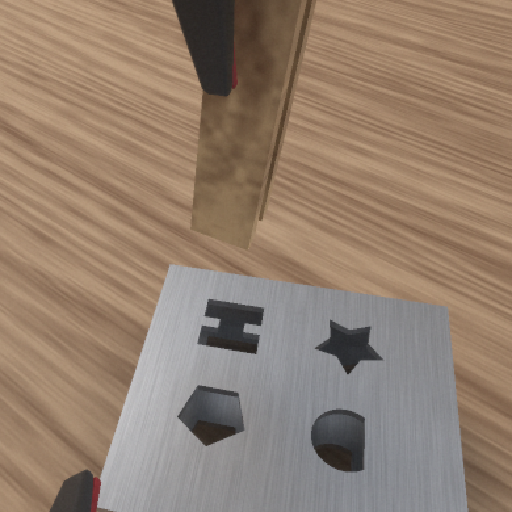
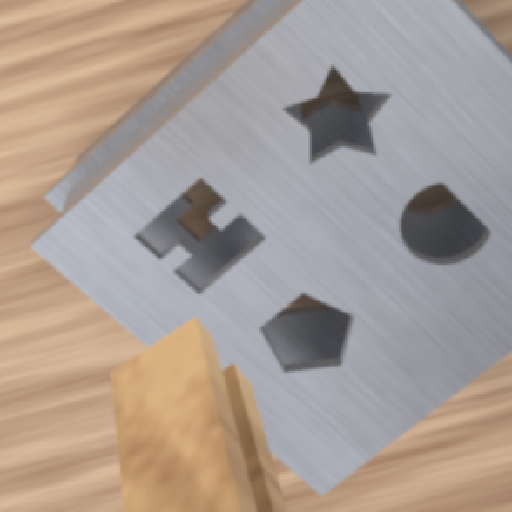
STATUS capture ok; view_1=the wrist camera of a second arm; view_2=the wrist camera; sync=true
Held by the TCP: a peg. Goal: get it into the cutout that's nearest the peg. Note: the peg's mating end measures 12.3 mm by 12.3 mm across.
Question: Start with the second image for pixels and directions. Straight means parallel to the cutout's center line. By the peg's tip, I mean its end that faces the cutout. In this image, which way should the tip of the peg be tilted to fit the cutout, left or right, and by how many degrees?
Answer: Right, 8 degrees
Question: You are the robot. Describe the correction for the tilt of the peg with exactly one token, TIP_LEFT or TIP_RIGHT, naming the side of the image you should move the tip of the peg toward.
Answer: TIP_RIGHT
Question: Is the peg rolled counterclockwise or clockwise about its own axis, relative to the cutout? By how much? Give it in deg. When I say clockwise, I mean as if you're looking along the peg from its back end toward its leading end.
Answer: Clockwise, 11 deg
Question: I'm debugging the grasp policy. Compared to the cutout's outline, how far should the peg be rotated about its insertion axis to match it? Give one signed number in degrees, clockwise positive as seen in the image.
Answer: -11°
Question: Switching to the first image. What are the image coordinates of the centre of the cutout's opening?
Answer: [231, 325]
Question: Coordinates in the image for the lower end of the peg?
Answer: [229, 218]
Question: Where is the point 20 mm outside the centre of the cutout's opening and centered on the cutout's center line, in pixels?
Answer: [234, 269]
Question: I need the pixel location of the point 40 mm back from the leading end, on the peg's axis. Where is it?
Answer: [257, 50]
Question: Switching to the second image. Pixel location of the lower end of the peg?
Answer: [181, 378]
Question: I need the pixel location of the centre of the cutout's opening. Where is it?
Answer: [200, 237]
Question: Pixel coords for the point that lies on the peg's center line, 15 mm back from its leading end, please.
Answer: [198, 463]
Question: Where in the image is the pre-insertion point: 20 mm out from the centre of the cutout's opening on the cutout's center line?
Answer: [199, 313]
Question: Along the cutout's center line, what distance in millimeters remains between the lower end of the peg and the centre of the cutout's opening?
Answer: 33.6 mm
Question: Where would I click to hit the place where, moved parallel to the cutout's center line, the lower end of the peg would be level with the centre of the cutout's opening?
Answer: [185, 238]
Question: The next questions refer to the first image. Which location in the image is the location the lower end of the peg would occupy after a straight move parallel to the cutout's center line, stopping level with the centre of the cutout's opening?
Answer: [225, 319]
